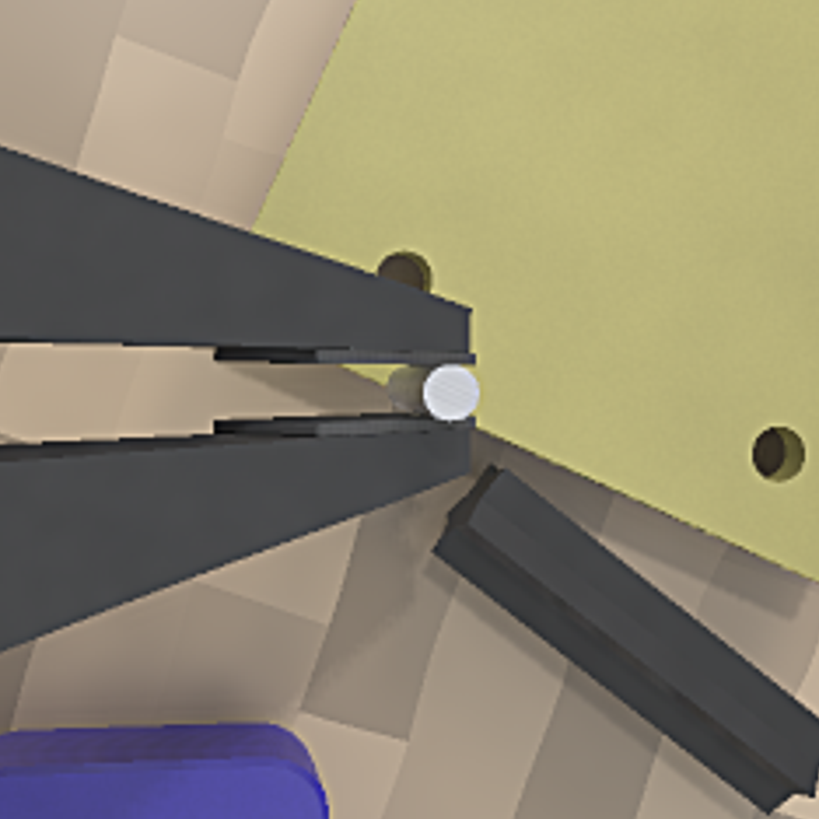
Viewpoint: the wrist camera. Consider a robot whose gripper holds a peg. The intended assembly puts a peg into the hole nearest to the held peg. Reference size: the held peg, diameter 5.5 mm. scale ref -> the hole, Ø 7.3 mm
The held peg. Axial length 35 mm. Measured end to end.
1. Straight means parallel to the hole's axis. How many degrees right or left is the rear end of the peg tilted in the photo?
2° left.
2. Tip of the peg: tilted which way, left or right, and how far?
2° to the right
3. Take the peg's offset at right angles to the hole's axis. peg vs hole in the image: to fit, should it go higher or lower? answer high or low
high
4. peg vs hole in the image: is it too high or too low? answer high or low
low
